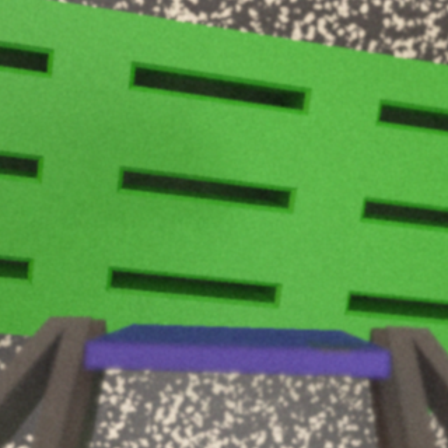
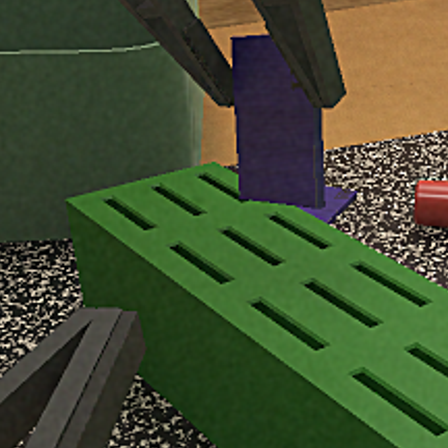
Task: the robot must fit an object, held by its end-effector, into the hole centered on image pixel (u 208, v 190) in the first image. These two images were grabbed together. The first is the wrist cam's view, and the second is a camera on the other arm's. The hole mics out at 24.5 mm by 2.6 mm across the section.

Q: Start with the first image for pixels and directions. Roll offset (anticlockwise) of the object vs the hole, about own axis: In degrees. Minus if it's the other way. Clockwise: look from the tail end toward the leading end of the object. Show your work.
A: Across its leading end, its midline runs from [133, 332] to [342, 339]
Matched to the hole, that would run from [134, 323] to [341, 348]
So it's rolled about 5° anticlockwise
So: 5

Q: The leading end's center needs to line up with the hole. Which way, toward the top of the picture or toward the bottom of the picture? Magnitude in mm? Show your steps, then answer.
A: Leading end at [237, 335], hole at [208, 190]
Gap along the axis ≈ 27.5 mm
Pushed straight in, it lands at [197, 289]
Its miss has a component of 98.6 px toward the bottom of the picture
Scale that way ≈ 6.92 px/mm
Offset = 98.6 / 6.92 = 14.2 mm
So: up, 14.2 mm

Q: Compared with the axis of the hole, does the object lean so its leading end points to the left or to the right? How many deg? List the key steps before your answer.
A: Leading end at [237, 335]
30 mm back along its center line: [236, 358]
If it were straight, that would be at [315, 425]
The difference has a component of 75.6 px to the left
At about 11.91 px/mm, that's 75.6 / 11.91 = 6.3 mm
Its tail end leans asin(6.3 / 30) = 12° that way, so its leading end points to the right
So: right, 12 deg

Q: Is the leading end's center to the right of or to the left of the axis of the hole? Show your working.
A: Leading end at [237, 335], hole at [208, 190]
Gap along the axis ≈ 27.5 mm
Pushed straight in, it lands at [197, 289]
Its miss has a component of 11.8 px to the left
Scale that way ≈ 6.87 px/mm
Offset = 11.8 / 6.87 = 1.7 mm
So: left

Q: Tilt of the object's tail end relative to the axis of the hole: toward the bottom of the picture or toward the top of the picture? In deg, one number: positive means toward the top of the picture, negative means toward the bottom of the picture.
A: 11
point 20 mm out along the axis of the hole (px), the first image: [238, 204]
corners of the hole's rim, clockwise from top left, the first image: [123, 170], [292, 191], [289, 209], [121, 189]
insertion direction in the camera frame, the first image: [-0.19, -0.21, 0.96]
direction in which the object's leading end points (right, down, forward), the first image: [0.02, -0.02, 1.00]
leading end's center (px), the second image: [280, 203]
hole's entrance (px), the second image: [340, 301]
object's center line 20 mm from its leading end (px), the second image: [276, 99]
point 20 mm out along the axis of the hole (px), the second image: [338, 218]
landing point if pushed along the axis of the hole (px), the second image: [286, 323]

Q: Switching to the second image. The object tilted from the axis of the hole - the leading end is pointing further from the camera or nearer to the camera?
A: nearer

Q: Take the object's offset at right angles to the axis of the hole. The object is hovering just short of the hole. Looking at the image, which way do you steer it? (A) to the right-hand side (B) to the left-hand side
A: A

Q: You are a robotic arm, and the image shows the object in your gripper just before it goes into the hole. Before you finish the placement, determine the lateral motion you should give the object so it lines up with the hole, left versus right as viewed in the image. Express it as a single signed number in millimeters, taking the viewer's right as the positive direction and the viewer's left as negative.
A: +11.6 mm
